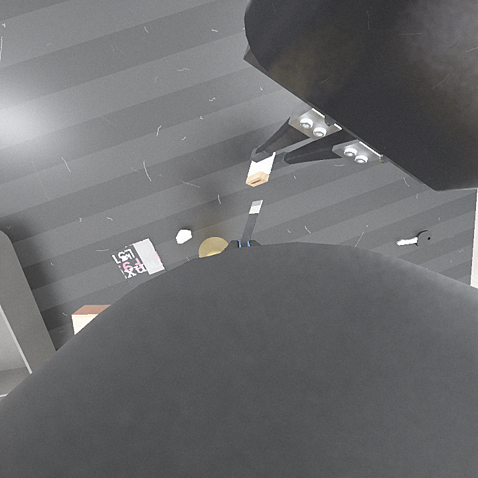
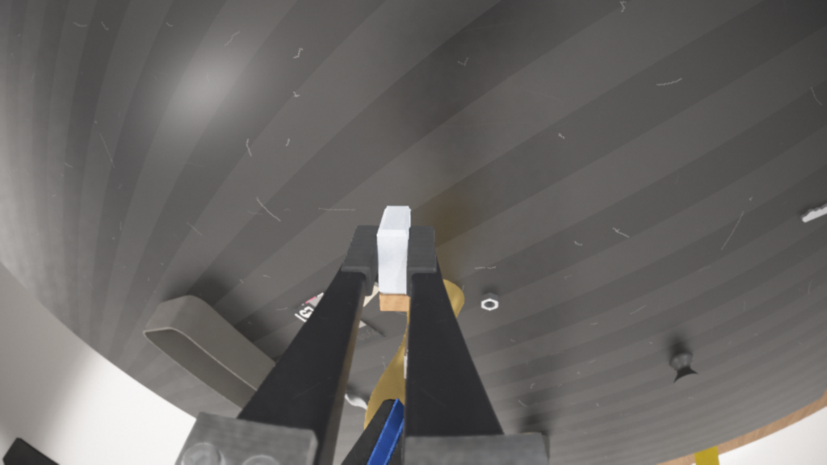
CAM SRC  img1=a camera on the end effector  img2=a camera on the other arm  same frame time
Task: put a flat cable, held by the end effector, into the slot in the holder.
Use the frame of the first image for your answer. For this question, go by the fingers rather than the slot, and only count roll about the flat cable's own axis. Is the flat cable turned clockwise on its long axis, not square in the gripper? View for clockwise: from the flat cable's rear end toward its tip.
yes
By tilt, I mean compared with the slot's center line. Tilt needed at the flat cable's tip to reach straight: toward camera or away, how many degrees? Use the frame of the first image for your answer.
Away, 2.5°
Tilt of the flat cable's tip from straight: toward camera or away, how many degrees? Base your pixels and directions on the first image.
Toward, 2.5°
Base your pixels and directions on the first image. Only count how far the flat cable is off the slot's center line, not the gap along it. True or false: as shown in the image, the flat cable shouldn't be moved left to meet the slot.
False
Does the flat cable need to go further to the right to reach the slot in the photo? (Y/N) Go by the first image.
N
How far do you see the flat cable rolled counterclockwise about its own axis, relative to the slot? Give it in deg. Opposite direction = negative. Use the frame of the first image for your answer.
1.7
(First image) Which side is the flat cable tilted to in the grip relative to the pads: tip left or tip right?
right
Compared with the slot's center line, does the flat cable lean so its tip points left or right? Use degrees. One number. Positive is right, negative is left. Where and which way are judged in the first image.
1.3
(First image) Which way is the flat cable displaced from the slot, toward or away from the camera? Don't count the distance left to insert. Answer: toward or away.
toward
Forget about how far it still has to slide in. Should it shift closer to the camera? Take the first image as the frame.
No
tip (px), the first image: (257, 201)
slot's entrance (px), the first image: (255, 182)
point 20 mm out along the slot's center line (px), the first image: (249, 206)
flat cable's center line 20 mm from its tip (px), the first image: (249, 226)
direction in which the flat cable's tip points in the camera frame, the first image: [0.30, -0.95, 0.04]
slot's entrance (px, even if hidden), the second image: (396, 290)
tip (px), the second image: (407, 339)
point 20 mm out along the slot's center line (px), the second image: (398, 341)
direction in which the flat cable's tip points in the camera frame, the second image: [0.00, -0.91, -0.41]
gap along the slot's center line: 15.1 mm
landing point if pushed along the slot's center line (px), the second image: (406, 299)
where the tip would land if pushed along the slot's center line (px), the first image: (262, 182)
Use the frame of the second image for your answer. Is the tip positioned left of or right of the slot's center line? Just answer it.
right
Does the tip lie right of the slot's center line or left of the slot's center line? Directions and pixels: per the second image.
right
